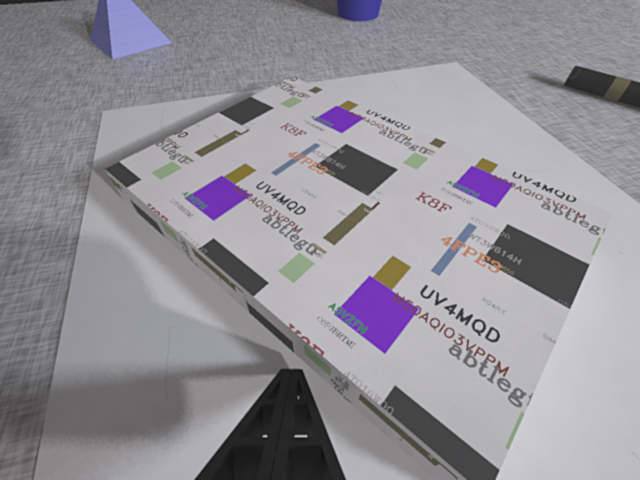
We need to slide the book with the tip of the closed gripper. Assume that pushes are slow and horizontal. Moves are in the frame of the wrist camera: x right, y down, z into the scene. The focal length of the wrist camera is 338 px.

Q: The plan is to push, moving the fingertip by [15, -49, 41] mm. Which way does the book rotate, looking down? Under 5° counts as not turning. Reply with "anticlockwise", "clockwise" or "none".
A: none
